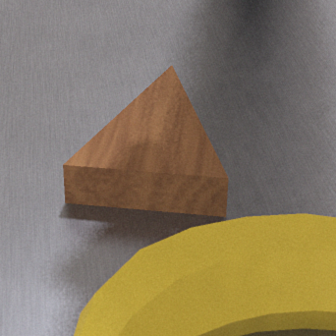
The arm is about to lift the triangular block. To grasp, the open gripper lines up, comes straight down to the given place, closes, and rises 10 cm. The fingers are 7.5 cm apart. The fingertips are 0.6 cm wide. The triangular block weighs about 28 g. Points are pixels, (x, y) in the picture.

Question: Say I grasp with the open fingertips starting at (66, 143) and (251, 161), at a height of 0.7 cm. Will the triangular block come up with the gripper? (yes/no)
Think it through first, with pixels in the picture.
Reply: Way in: clear.
The fingers overlap it by 1.0 cm from their tips.
Width at the pads: 4.2 cm
Once gripped, the pads press on it about 20° from head-on.
Weight: about 28 g
Center of mass: (154, 149), 0.0 cm horizontally from the middle of where it's gripped
The pads can hold that.
Answer: yes
